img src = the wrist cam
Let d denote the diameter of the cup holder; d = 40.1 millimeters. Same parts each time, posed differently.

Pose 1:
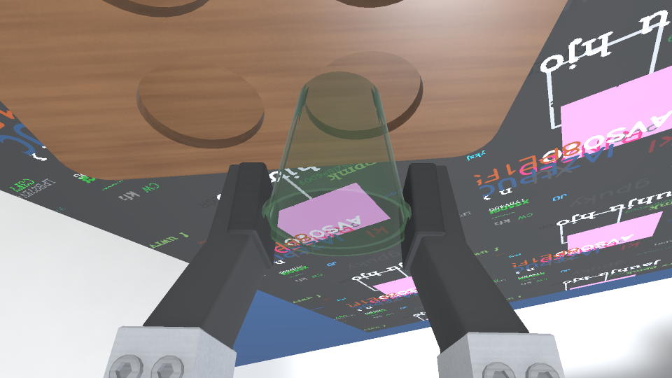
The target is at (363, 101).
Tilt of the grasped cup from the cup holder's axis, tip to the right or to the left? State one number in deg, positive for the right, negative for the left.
7

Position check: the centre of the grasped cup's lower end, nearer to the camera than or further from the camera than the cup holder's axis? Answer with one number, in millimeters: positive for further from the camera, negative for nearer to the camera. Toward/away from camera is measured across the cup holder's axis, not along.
-2.9

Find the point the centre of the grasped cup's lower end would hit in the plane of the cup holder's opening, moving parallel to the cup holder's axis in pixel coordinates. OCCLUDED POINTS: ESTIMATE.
(339, 98)

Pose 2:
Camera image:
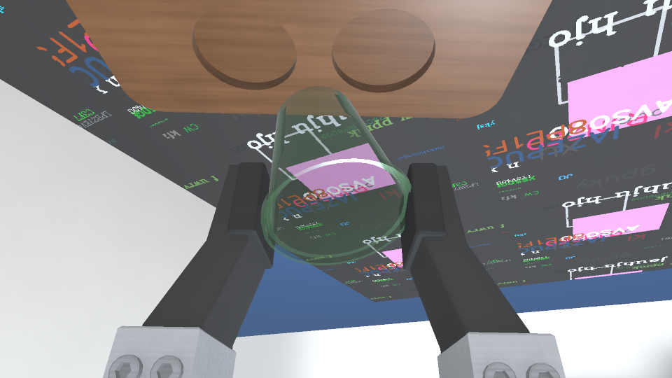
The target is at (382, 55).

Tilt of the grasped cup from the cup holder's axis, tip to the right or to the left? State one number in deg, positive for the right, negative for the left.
-12

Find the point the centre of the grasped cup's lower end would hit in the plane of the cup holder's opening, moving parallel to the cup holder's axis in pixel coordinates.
(320, 55)

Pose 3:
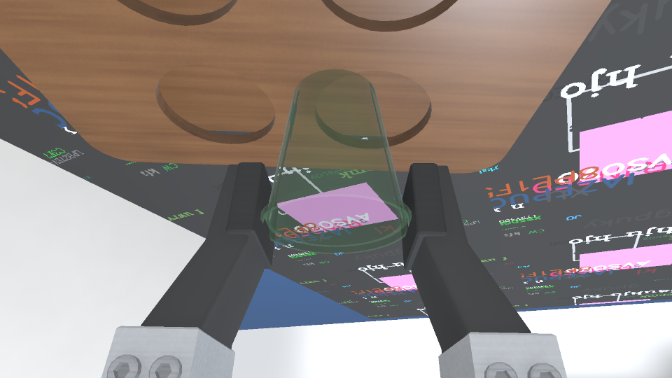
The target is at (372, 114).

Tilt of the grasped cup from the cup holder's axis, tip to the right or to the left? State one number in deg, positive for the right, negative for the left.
-3

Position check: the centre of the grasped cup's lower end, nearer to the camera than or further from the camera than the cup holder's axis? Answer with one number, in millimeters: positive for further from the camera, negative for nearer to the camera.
-8.1

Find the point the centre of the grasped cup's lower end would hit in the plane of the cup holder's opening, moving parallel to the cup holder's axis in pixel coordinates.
(335, 98)

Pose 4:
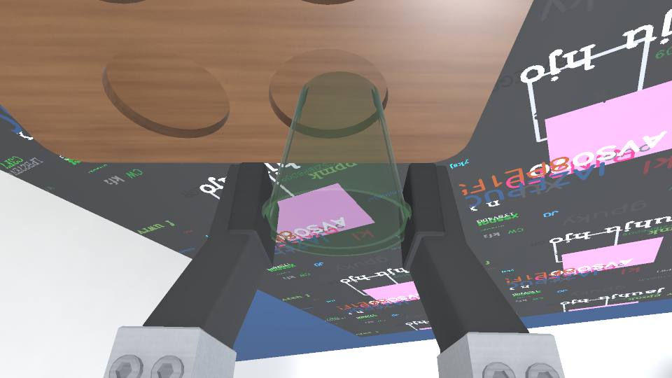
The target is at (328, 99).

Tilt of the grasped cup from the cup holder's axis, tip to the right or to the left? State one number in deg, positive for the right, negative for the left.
2

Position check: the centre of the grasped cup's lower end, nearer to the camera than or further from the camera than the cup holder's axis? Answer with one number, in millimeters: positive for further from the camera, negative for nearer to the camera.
-1.0

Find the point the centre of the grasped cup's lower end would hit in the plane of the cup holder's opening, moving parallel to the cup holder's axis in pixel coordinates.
(339, 97)

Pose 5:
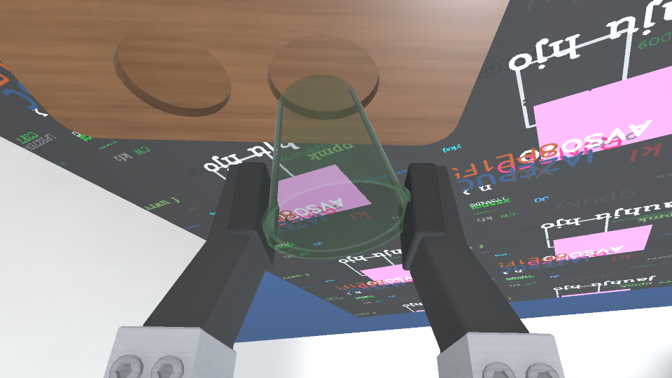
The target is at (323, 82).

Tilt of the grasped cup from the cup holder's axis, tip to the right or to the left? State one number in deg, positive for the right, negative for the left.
-10

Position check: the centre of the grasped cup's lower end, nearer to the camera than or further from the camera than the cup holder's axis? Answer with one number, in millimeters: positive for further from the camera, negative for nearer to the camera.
-2.5

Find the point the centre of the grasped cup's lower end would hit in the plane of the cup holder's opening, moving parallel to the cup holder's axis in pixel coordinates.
(320, 76)

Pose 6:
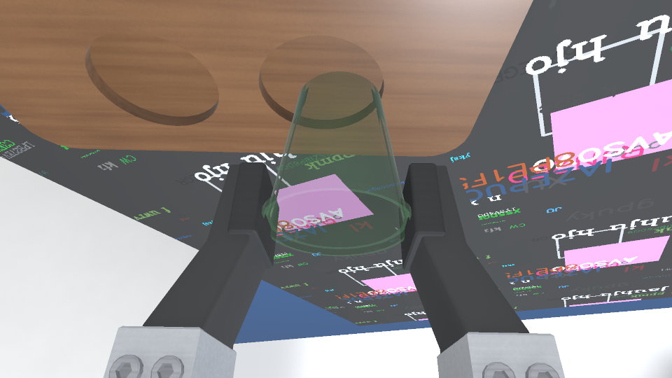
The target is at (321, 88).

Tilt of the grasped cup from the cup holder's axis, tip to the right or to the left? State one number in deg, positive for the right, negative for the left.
0

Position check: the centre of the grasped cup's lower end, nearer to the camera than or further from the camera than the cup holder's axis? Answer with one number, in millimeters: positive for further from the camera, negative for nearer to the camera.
4.7

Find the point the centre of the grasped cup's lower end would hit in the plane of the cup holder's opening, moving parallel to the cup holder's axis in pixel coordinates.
(339, 100)

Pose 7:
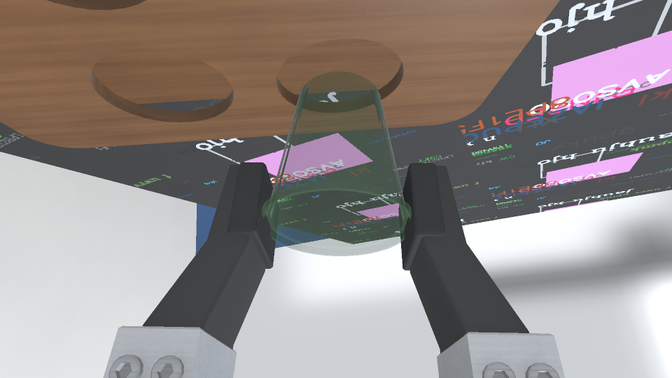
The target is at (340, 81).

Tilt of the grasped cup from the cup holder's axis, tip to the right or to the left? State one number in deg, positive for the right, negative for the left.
5

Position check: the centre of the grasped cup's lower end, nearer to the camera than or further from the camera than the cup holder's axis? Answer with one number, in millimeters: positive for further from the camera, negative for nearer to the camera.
7.2

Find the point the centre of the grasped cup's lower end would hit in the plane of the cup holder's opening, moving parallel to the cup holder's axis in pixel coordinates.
(338, 93)

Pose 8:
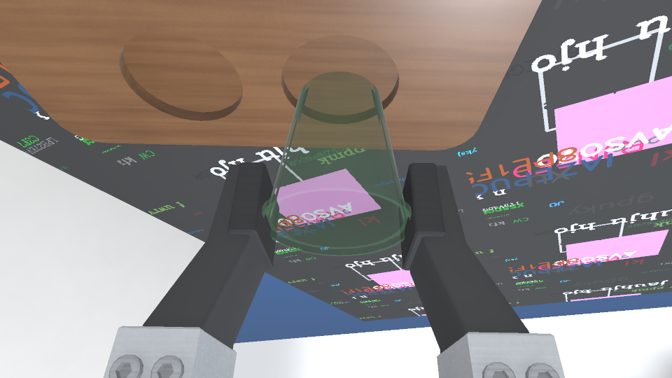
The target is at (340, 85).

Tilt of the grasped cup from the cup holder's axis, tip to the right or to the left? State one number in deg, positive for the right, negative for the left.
0

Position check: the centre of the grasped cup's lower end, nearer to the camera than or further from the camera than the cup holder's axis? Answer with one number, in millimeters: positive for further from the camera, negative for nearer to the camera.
0.0

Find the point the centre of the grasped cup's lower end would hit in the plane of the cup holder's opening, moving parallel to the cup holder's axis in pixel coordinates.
(340, 85)
